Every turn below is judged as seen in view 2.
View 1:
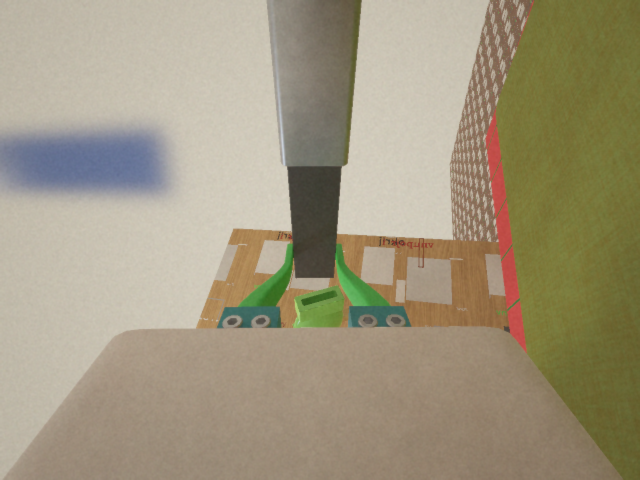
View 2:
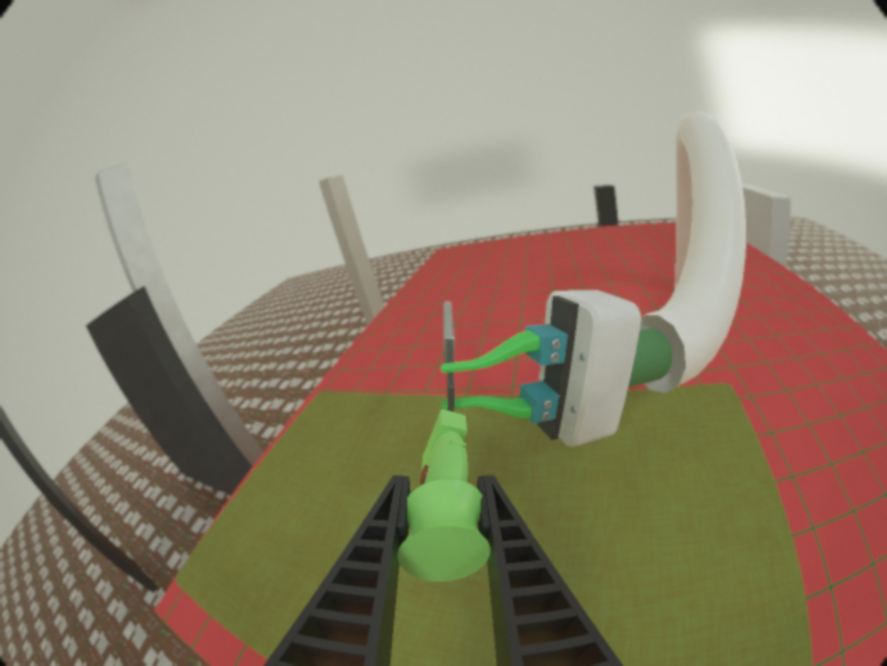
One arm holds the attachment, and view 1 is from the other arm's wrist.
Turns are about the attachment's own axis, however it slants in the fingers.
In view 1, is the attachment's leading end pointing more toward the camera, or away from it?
Toward
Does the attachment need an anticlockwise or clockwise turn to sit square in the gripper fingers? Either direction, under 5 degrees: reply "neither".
Anticlockwise
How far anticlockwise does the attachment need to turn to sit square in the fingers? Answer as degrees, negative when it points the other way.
+18
